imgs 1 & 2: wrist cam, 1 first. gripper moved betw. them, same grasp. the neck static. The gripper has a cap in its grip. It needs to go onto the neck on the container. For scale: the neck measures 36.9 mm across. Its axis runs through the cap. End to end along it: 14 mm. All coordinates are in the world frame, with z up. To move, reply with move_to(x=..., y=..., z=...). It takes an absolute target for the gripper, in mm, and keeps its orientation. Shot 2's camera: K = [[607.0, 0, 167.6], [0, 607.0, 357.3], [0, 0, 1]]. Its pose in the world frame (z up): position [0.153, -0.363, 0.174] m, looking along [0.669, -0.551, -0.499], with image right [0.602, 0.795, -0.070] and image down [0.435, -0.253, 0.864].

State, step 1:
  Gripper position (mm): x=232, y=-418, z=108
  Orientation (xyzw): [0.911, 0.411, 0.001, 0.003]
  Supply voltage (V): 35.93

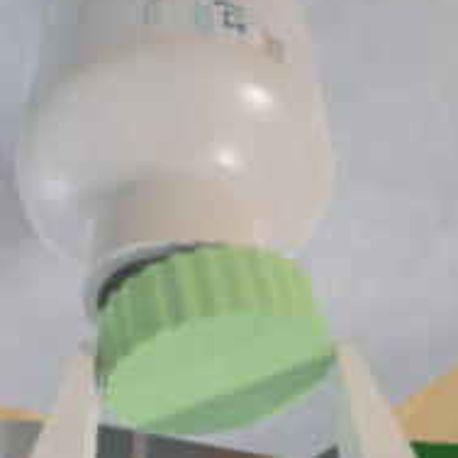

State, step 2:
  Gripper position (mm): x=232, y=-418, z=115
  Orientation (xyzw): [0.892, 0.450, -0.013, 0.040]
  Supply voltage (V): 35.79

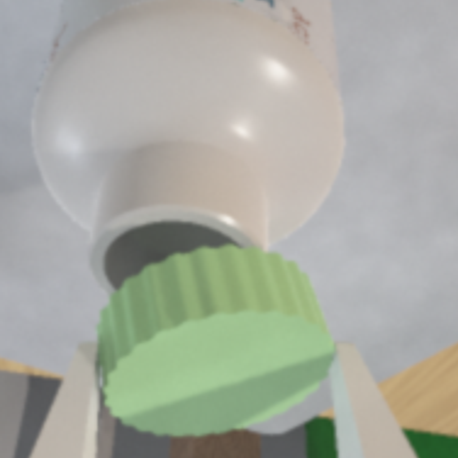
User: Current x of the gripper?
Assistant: 232
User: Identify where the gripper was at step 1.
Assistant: x=232, y=-418, z=108
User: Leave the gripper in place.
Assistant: move_to(x=232, y=-418, z=115)
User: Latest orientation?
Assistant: [0.892, 0.450, -0.013, 0.040]
